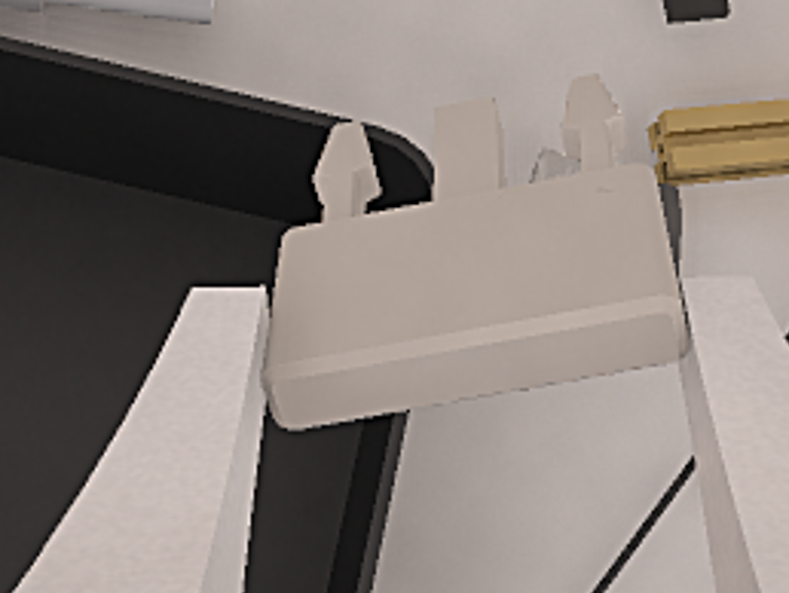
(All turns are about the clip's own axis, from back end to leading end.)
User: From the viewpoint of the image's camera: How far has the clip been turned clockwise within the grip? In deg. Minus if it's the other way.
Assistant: -11
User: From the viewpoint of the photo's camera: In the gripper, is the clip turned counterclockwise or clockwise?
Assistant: counterclockwise
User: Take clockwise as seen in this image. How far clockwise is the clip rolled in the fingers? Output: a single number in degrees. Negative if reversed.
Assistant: -11
